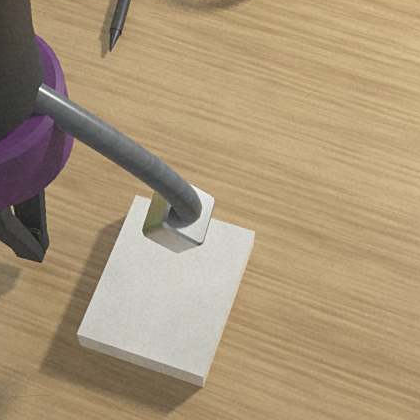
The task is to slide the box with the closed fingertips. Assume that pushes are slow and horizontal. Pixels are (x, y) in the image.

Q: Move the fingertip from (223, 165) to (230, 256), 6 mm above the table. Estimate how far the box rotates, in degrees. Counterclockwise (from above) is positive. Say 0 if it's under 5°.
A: -15
